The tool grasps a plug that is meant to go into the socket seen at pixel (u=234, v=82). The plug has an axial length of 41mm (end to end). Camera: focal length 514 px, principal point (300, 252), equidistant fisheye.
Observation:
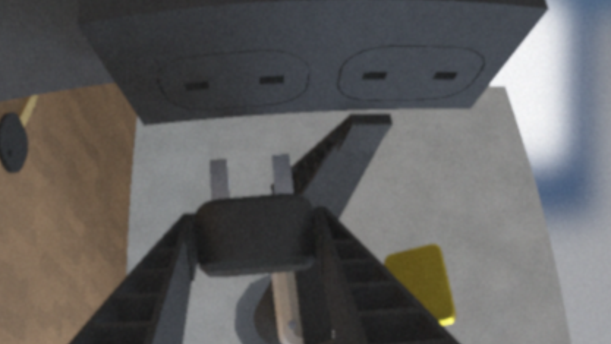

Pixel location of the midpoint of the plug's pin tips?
(249, 157)
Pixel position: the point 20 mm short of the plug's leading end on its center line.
(253, 212)
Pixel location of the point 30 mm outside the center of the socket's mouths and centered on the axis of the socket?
(237, 180)
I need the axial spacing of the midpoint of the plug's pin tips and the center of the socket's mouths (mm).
10.0
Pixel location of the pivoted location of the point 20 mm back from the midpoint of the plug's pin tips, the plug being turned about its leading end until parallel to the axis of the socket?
(252, 212)
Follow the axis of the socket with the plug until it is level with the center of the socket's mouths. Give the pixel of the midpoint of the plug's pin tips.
(248, 132)
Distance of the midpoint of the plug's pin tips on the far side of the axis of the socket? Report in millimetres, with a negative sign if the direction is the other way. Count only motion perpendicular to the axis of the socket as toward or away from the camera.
+38.6
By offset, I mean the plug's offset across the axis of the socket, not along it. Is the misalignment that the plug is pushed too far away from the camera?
Yes
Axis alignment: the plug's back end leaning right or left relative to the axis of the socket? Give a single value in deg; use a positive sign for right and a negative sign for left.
+1
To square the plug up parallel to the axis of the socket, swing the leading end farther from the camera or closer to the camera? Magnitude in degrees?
0 deg
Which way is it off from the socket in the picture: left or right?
Right
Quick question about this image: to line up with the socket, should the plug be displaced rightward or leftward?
It should be displaced leftward.
